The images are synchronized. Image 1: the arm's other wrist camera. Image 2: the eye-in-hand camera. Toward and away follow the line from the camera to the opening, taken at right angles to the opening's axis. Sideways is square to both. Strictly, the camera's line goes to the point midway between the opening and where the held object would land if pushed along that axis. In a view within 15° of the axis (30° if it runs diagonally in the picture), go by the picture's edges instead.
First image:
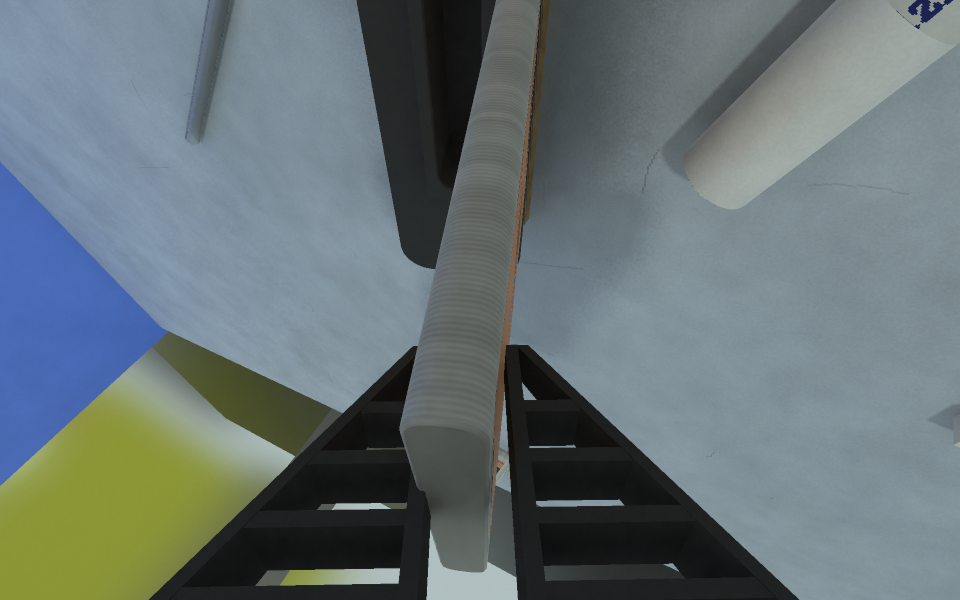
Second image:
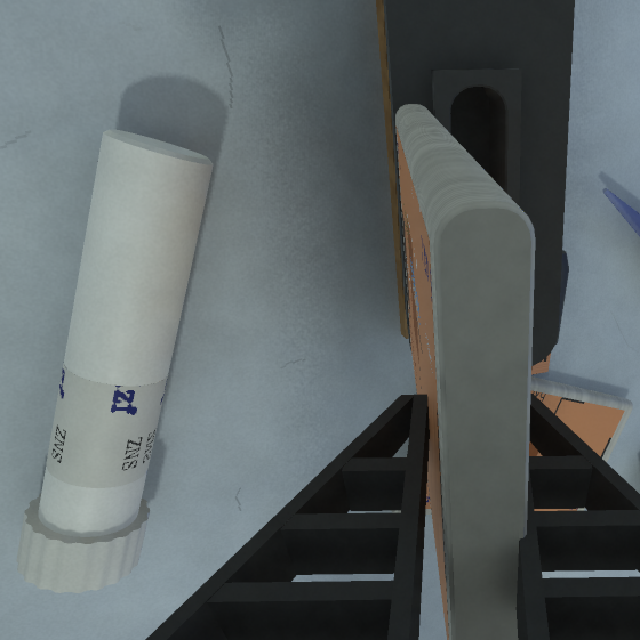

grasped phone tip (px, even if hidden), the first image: (516, 95)
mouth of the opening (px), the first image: (455, 88)
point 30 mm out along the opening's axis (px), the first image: (435, 163)
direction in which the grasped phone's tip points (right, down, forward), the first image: [0.12, -0.79, 0.61]
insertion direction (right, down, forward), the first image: [0.12, -0.79, 0.61]
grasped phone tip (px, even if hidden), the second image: (419, 238)
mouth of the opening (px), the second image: (479, 230)
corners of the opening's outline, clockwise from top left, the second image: (450, 88), (506, 87), (504, 346), (457, 350)
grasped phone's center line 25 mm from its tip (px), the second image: (427, 271)
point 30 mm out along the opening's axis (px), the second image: (502, 267)
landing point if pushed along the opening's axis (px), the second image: (419, 235)
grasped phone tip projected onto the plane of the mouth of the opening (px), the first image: (517, 89)

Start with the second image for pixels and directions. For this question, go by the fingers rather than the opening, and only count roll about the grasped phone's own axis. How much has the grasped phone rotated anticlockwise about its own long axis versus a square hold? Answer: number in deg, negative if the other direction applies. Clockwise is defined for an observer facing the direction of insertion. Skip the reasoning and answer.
+1

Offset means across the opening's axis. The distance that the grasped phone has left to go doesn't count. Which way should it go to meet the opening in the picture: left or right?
Right

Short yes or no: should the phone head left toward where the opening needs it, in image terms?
No

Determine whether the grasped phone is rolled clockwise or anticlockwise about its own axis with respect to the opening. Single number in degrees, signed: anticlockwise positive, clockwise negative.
0

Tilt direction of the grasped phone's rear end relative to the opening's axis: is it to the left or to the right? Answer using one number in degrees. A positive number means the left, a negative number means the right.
0

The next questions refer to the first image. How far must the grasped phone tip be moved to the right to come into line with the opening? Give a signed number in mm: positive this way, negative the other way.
-15.1

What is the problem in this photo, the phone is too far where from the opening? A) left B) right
B
